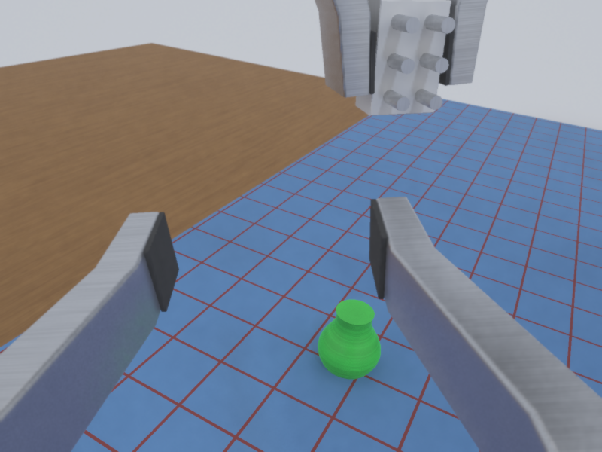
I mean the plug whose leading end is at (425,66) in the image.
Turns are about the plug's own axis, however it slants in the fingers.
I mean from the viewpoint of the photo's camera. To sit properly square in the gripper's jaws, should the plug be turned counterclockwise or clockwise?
counterclockwise
